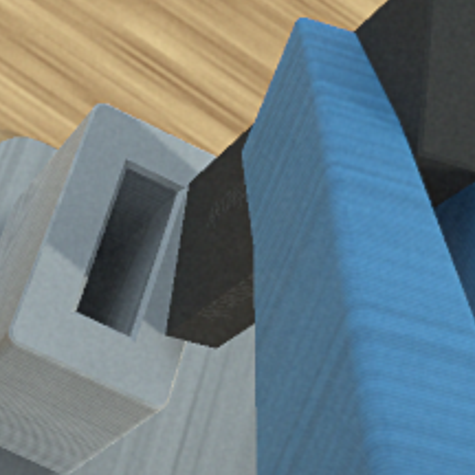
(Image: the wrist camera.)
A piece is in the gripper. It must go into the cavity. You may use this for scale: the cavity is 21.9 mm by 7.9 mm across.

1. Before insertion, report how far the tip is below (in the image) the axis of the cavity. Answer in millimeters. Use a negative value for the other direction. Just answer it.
1.3
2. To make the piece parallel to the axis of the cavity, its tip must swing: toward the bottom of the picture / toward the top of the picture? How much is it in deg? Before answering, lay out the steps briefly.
Tip at (201, 264)
50 mm back along its center line: (356, 143)
If it were straight, that would be at (371, 120)
The difference has a component of 24.9 px toward the bottom of the picture
At about 8.49 px/mm, that's 24.9 / 8.49 = 2.9 mm
Its back end leans asin(2.9 / 50) = 3° that way, so its tip points toward the top of the picture
Answer: 3° down
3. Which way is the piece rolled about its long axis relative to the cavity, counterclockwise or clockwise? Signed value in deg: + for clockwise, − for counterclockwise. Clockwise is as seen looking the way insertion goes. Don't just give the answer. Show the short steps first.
Across its tip, its midline runs from (176, 257) to (225, 271)
Matched to the cavity, that would run from (177, 253) to (225, 275)
So it's rolled about 10° counterclockwise
Answer: -10
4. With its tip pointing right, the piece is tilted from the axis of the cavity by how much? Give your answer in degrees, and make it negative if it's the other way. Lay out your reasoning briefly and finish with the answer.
Tip at (201, 264)
50 mm back along its center line: (356, 143)
If it were straight, that would be at (371, 120)
The difference has a component of 16.9 px left
At about 8.27 px/mm, that's 16.9 / 8.27 = 2.0 mm
Its back end leans asin(2.0 / 50) = 2° that way, so its tip points right
Answer: 2
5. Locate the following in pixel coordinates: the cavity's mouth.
(130, 248)
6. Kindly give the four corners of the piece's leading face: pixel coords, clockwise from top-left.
(187, 183), (236, 197), (215, 349), (164, 336)
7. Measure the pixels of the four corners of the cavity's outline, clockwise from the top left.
(128, 165), (179, 190), (131, 335), (77, 310)
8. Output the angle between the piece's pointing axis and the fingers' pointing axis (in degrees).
48
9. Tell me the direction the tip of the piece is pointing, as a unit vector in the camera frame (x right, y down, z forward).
[-0.32, 0.48, 0.82]
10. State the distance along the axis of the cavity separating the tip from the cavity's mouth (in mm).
0.9
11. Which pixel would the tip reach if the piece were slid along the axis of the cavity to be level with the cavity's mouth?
(198, 266)
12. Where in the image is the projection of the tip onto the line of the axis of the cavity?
(132, 245)
